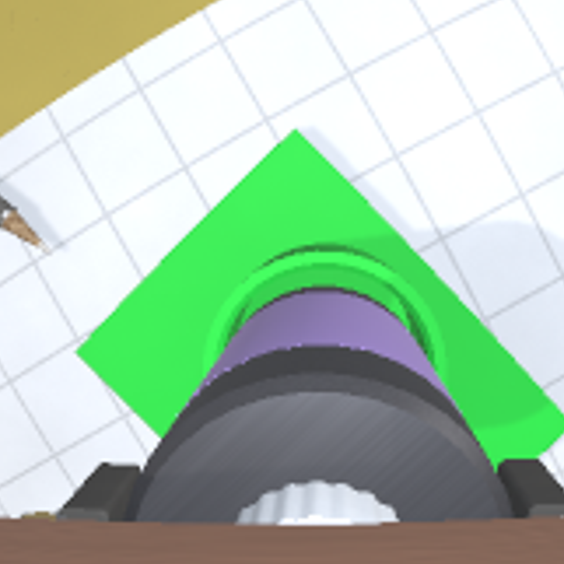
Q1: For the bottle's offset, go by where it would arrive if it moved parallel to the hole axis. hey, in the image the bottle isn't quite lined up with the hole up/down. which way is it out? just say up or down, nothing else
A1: up

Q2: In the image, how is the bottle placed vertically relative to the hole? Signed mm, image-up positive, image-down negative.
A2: +2.8 mm

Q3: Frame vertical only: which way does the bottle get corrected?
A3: Toward the bottom
